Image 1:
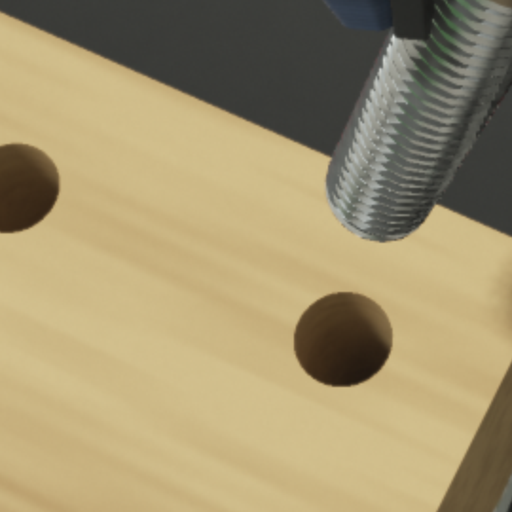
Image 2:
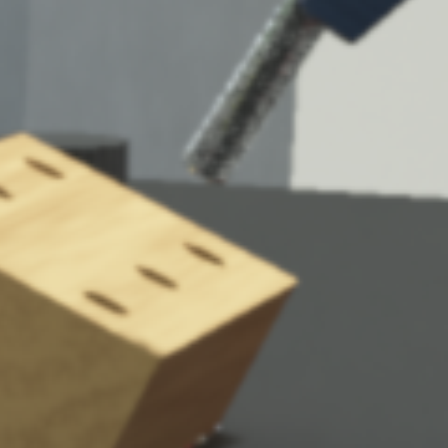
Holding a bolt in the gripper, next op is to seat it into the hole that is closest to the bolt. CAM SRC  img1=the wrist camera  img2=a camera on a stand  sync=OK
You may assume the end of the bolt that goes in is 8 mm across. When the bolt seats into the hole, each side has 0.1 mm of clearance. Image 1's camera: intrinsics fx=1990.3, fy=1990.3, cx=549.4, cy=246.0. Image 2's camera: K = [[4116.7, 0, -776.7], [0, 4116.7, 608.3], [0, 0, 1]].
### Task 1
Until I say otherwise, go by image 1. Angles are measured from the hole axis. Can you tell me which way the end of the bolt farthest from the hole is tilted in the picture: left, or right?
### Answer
Right

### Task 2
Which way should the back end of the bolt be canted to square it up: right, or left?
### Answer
It should be canted left.

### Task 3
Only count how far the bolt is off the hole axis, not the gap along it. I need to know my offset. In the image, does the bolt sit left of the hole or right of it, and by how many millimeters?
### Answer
Right of it, 6.2 mm

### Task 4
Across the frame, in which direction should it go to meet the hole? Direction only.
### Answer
left
